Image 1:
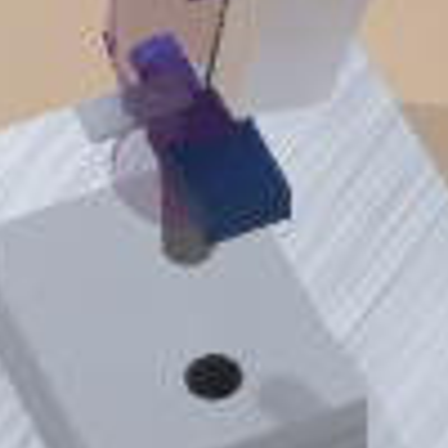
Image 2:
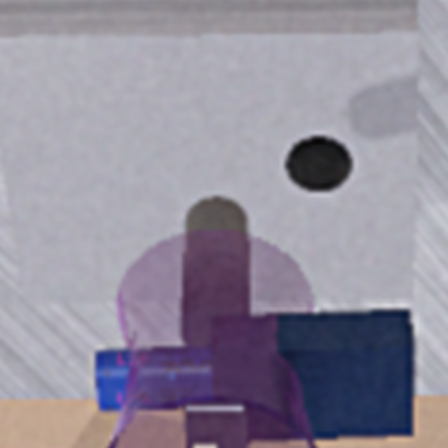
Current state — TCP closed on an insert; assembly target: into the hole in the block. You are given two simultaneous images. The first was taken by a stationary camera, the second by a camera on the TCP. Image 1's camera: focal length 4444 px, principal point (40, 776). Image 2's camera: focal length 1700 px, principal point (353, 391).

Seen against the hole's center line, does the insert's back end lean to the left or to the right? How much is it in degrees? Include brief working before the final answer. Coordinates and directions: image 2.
Tip at (216, 222)
20 mm back along its center line: (214, 363)
If it were straight, that would be at (204, 364)
The difference has a component of 10.6 px to the right
At about 12.66 px/mm, that's 10.6 / 12.66 = 0.8 mm
Its back end leans asin(0.8 / 20) = 2° that way, so its tip points to the left
So: right, 2°
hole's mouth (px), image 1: (213, 377)
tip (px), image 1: (188, 246)
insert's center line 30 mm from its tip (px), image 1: (186, 56)
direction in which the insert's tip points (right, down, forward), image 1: [0.04, 0.53, 0.85]
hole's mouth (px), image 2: (319, 164)
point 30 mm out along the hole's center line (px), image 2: (317, 366)
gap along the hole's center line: 11.2 mm
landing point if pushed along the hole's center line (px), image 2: (223, 154)
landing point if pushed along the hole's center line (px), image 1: (191, 314)
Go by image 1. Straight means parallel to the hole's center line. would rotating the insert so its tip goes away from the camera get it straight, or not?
no
